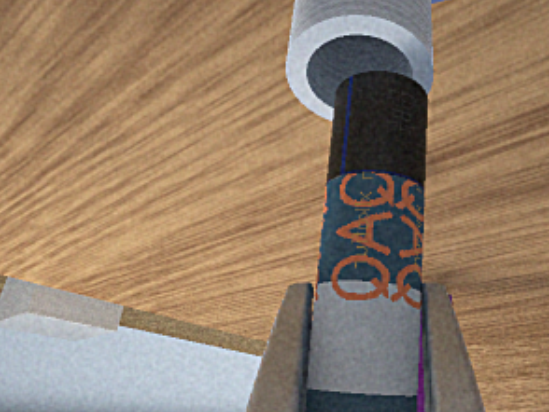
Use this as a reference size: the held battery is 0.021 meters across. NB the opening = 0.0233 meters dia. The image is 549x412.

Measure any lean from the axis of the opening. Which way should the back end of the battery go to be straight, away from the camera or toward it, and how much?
Toward the camera, 8 degrees.
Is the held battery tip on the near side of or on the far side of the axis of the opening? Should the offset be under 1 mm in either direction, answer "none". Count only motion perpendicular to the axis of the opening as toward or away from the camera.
far side
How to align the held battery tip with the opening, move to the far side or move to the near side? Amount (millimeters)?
4 mm to the near side
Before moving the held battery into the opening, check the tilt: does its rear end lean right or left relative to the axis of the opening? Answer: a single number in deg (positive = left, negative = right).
2
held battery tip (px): (381, 99)
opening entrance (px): (359, 78)
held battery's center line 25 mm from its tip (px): (374, 202)
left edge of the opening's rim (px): (306, 76)
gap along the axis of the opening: 2 mm
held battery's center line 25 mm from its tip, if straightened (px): (379, 194)
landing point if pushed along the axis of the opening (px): (381, 93)
